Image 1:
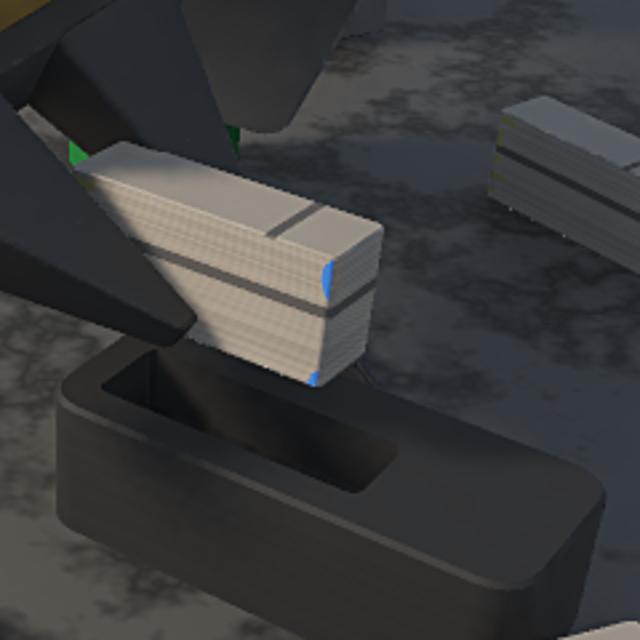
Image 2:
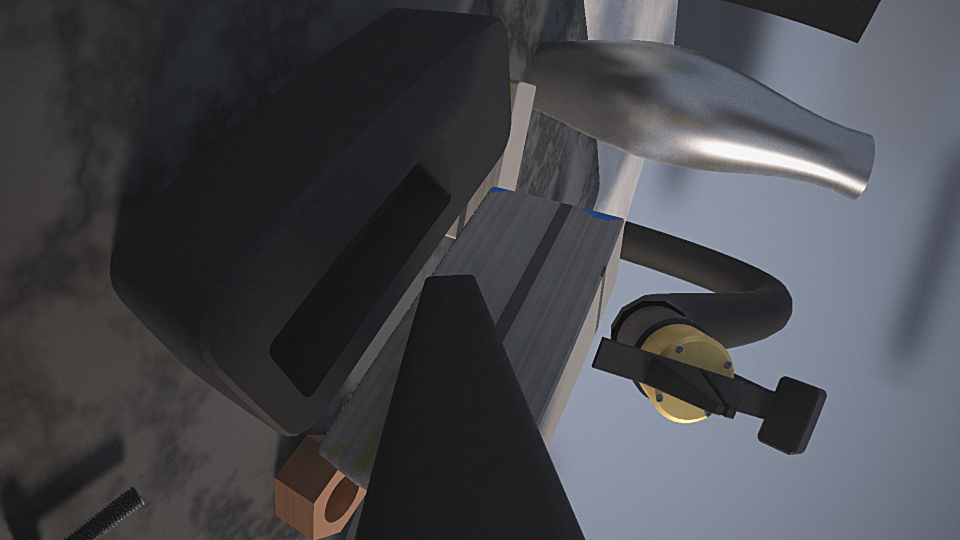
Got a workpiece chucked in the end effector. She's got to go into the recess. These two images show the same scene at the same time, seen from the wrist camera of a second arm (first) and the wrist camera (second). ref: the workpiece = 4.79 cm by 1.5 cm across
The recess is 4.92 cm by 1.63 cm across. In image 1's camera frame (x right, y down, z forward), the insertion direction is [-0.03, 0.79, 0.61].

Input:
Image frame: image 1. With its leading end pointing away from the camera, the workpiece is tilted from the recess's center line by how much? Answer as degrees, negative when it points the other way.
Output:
-2
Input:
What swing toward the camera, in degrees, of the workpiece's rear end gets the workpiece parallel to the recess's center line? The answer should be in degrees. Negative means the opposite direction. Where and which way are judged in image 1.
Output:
+2
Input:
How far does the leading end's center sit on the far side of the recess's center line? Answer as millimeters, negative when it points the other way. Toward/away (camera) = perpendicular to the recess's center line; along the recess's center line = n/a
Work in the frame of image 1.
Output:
+4.8
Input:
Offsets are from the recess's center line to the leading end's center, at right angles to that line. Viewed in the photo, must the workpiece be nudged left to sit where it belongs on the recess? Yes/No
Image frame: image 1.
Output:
No
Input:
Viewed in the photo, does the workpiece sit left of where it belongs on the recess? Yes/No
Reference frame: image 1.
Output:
Yes
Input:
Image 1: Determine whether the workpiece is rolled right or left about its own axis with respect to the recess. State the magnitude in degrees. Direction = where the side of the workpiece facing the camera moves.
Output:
0°
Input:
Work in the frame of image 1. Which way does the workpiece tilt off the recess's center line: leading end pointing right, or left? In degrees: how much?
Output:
left, 1°
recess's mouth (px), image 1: (248, 417)
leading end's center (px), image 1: (212, 321)
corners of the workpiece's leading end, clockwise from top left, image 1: (64, 290), (118, 259), (367, 352), (318, 390)
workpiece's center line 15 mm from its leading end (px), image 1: (220, 234)
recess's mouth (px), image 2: (377, 258)
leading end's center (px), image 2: (427, 326)
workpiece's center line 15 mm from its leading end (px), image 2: (523, 361)
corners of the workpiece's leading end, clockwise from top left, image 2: (493, 182), (500, 246), (356, 485), (313, 449)
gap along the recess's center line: 14.6 mm
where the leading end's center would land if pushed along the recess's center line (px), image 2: (347, 293)
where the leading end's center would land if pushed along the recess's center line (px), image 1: (207, 398)
